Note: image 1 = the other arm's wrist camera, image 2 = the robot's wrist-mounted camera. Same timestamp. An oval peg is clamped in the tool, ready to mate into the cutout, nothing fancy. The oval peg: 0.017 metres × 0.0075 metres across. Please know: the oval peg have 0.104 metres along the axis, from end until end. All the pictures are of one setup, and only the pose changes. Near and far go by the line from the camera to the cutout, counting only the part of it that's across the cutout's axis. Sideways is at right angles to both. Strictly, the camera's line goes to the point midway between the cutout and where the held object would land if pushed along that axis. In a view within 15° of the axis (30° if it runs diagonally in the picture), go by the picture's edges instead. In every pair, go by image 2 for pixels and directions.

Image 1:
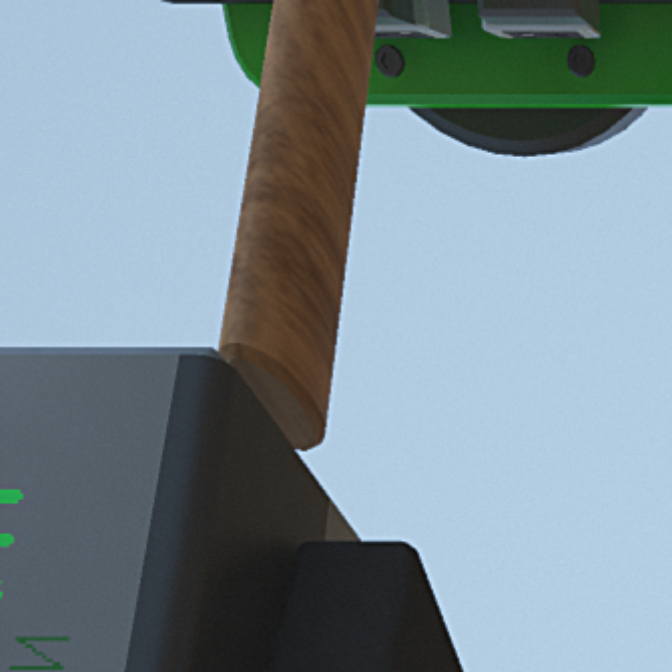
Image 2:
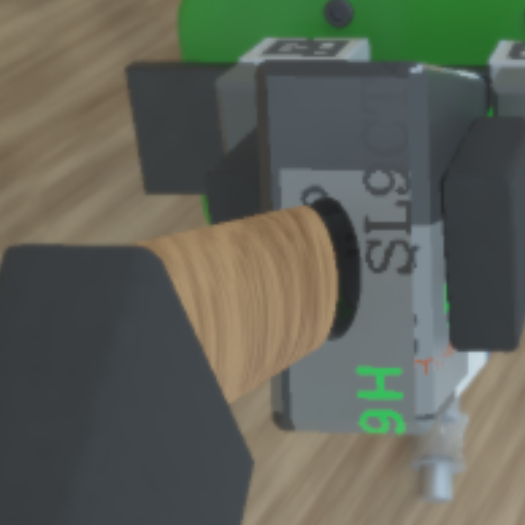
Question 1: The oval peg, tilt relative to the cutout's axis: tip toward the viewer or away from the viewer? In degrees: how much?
0 deg
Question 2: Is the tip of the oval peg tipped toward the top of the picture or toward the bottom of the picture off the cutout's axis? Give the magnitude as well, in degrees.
0 deg
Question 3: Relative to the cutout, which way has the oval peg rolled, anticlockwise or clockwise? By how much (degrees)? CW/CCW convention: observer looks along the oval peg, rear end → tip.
0 deg
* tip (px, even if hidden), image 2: (306, 278)
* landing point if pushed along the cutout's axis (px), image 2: (328, 269)
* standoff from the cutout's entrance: 10 mm

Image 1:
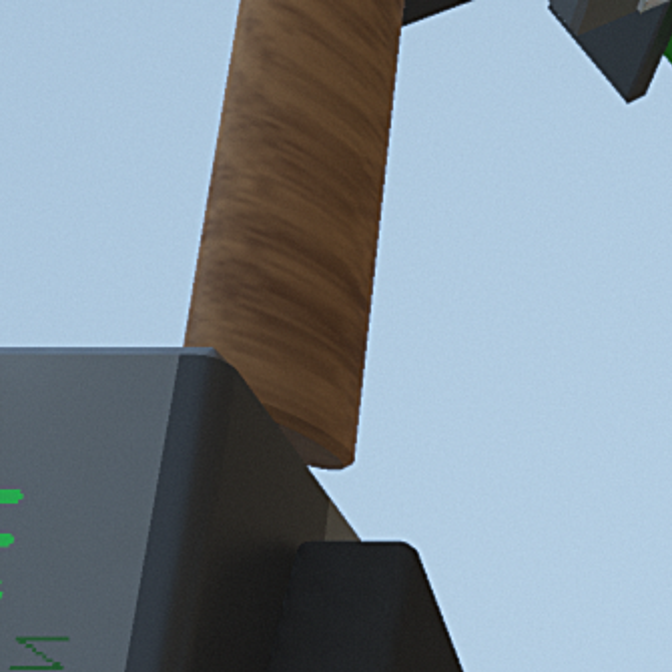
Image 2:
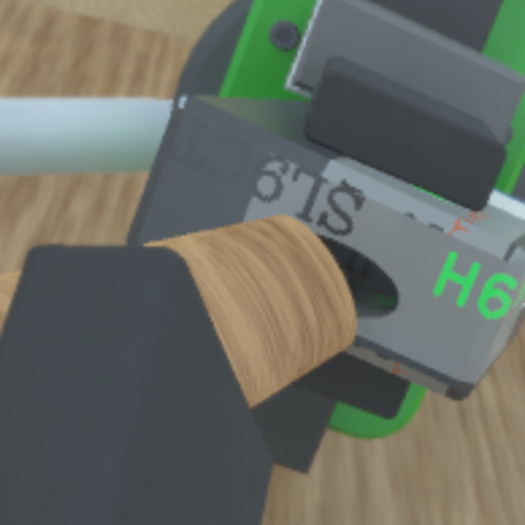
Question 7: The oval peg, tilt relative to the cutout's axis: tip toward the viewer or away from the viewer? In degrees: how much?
0 deg
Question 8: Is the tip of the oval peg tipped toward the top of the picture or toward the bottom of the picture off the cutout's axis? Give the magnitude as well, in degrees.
0 deg
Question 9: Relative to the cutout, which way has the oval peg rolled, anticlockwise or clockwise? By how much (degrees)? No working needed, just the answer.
clockwise, 38 deg
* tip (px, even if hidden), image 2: (313, 281)
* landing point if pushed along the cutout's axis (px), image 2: (327, 275)
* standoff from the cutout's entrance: 7 mm

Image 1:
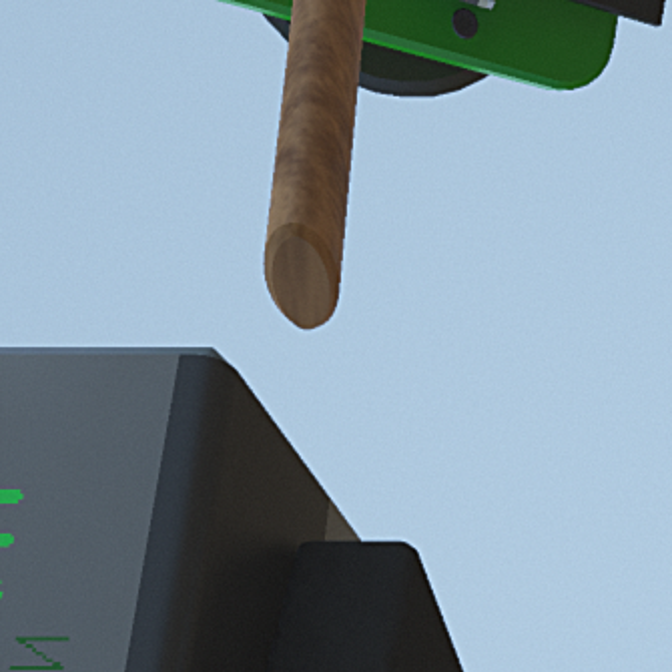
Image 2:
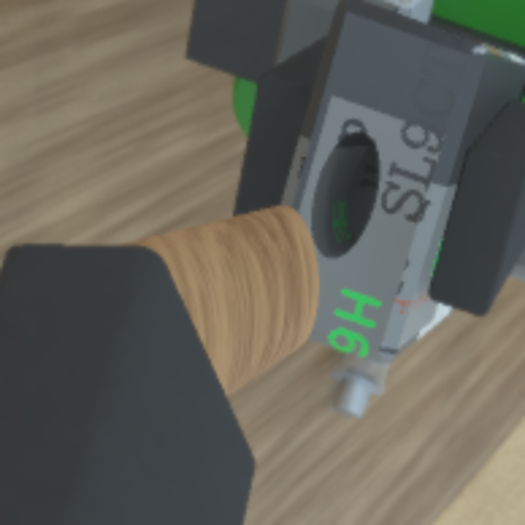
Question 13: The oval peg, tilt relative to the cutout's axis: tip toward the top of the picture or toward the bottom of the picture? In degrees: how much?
0 deg
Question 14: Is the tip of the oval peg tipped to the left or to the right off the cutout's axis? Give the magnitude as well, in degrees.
left, 2 deg
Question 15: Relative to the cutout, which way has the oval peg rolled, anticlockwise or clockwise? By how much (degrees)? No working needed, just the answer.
anticlockwise, 18 deg
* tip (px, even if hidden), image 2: (288, 278)
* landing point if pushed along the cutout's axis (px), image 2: (347, 254)
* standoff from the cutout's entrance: 30 mm

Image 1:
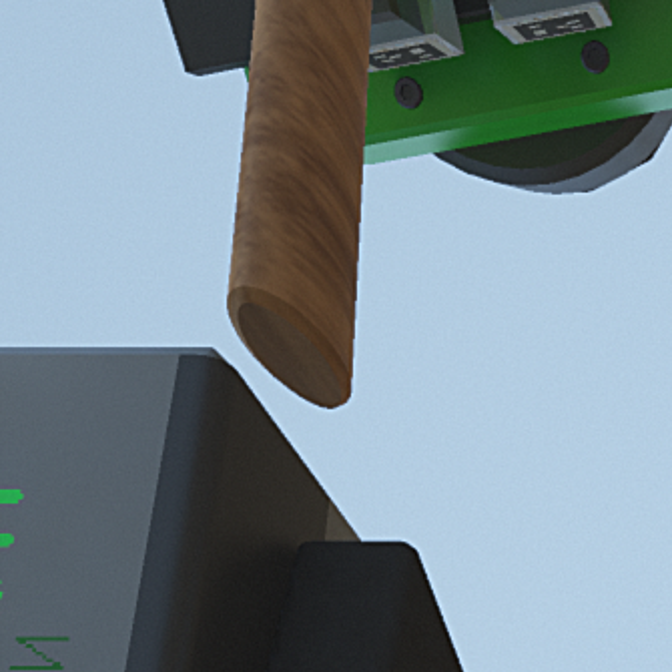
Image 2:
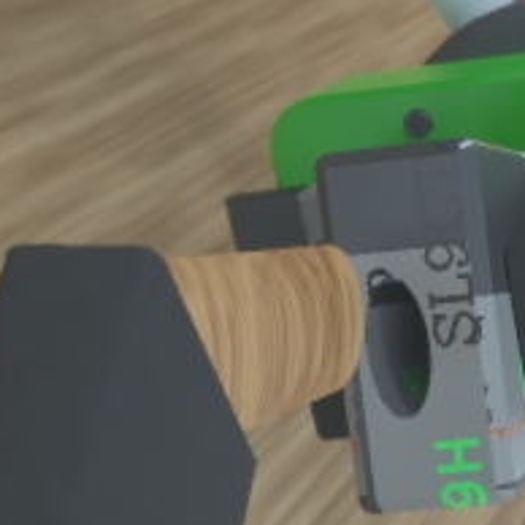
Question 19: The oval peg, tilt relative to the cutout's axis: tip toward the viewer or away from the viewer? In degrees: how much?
away, 4 deg
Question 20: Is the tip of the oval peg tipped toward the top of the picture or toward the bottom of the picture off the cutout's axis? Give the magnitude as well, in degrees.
up, 2 deg
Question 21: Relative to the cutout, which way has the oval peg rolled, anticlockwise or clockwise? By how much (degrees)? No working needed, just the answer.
clockwise, 7 deg
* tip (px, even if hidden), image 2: (333, 317)
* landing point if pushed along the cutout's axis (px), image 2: (366, 312)
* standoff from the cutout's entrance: 12 mm

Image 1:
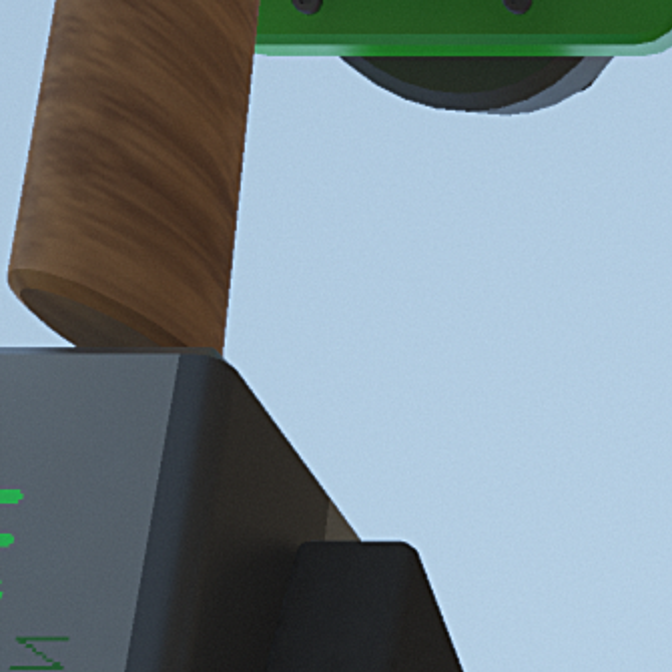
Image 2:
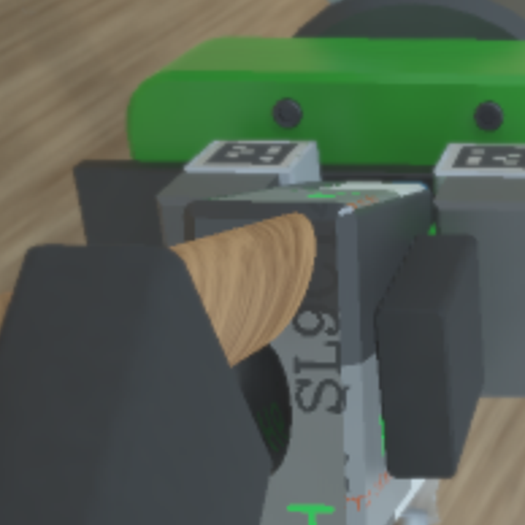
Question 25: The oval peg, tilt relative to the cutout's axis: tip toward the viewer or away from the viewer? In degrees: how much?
away, 2 deg
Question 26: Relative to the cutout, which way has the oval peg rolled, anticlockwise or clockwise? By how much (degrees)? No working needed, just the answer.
clockwise, 25 deg
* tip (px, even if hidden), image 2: (276, 280)
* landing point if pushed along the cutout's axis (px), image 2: (287, 275)
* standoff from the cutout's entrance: 5 mm
